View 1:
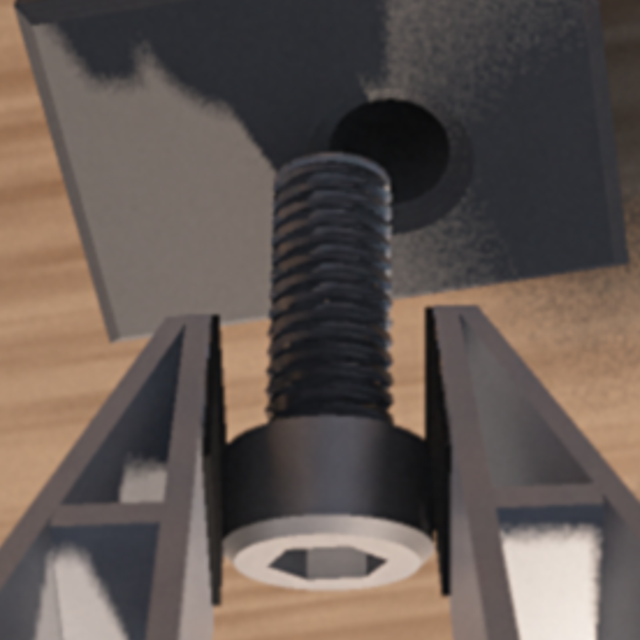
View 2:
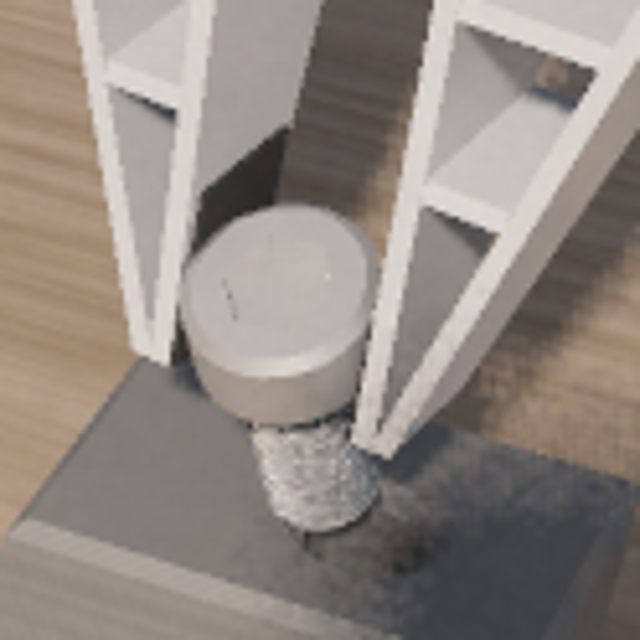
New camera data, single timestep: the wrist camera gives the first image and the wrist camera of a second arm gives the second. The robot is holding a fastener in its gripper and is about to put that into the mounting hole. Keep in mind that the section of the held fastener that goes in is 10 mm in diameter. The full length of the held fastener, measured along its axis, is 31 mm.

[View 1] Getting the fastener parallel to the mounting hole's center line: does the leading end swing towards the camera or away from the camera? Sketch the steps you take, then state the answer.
Leading end at (332, 179)
30 mm back along its center line: (327, 543)
If it were straight, that would be at (333, 414)
The difference has a component of 167.8 px away from the camera
At about 11.25 px/mm, that's 167.8 / 11.25 = 14.9 mm
Its rear end leans asin(14.9 / 30) = 30° that way, so its leading end points towards the camera
Answer: away
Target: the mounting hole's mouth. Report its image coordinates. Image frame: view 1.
(389, 163)
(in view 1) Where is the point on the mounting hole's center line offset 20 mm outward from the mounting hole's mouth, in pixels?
(399, 302)
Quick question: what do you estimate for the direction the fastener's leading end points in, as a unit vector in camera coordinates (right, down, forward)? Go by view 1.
[0.00, -0.82, 0.57]
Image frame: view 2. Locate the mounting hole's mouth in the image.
(369, 526)
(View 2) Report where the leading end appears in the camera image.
(323, 482)
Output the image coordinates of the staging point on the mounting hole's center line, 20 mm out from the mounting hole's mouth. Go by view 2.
(413, 327)
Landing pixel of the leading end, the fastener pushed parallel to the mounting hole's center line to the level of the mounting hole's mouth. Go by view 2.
(319, 505)
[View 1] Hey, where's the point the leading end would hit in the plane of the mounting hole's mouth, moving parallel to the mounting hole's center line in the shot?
(331, 164)
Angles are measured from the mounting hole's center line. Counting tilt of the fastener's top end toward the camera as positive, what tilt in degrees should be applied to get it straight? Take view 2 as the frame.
-28°
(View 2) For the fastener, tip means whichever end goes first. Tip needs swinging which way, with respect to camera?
Toward the camera.
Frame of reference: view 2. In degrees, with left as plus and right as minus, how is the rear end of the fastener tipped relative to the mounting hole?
+12°
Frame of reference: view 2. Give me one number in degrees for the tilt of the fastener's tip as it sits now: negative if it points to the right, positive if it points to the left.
-12°
